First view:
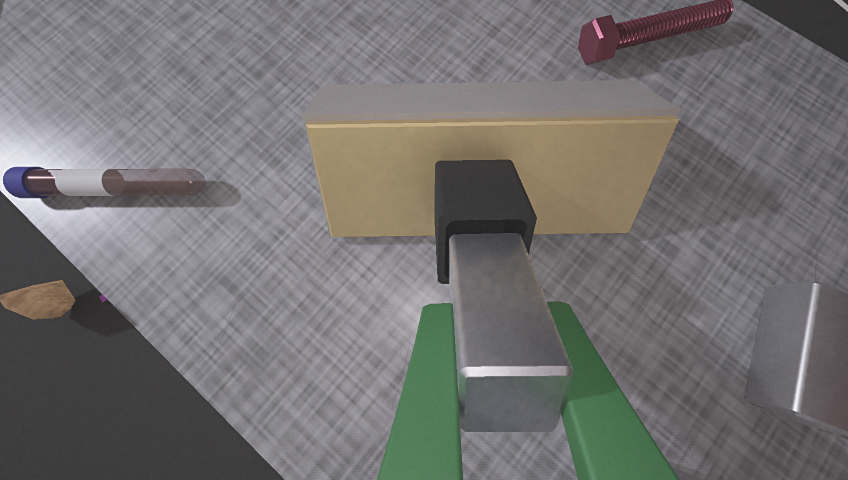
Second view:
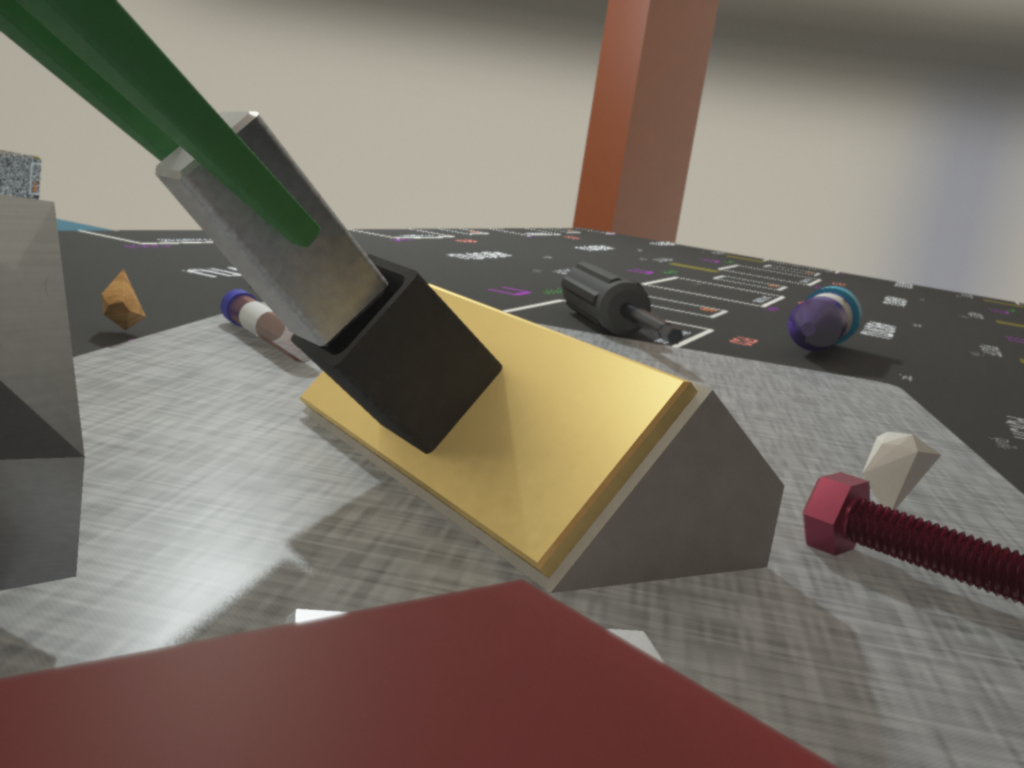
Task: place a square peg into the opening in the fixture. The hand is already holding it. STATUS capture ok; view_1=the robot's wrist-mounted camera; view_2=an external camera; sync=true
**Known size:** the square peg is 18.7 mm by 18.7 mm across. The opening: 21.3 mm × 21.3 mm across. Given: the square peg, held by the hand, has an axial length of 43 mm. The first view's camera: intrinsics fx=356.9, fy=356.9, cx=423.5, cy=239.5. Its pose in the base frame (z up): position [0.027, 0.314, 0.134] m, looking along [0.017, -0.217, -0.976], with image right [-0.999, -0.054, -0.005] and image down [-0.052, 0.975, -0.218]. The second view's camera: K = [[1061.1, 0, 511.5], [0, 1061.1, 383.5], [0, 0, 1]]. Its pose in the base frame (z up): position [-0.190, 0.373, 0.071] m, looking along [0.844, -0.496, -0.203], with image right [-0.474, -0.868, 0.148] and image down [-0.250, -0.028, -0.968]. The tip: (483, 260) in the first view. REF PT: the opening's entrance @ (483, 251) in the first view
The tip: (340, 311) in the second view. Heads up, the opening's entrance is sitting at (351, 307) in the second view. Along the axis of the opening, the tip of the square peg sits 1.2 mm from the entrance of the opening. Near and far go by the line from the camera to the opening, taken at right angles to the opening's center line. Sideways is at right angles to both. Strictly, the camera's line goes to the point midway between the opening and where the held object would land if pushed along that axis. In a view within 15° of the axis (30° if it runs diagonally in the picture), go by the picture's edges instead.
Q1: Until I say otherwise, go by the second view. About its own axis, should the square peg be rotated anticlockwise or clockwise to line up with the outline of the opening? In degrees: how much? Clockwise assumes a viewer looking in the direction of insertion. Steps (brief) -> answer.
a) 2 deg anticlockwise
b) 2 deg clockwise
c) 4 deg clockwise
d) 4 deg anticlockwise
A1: Across its tip, its midline runs from (311, 338) to (369, 283)
Matched to the opening, that would run from (310, 338) to (370, 284)
So it's rolled about 2° anticlockwise
=> b
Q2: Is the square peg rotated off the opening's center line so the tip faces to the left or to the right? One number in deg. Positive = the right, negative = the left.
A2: -6
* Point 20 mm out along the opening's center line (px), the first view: (495, 308)
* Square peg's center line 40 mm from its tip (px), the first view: (509, 390)
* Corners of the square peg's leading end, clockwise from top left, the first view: (453, 235), (516, 234), (511, 283), (453, 284)
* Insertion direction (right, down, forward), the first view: [-0.01, -0.63, 0.78]
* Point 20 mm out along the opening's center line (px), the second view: (285, 239)
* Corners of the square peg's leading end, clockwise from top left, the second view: (295, 331), (352, 278), (387, 289), (327, 346)
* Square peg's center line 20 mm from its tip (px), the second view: (279, 235)
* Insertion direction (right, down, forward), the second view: [0.56, 0.61, 0.56]
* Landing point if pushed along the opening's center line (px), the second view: (344, 314)
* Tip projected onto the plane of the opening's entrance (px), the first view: (482, 257)
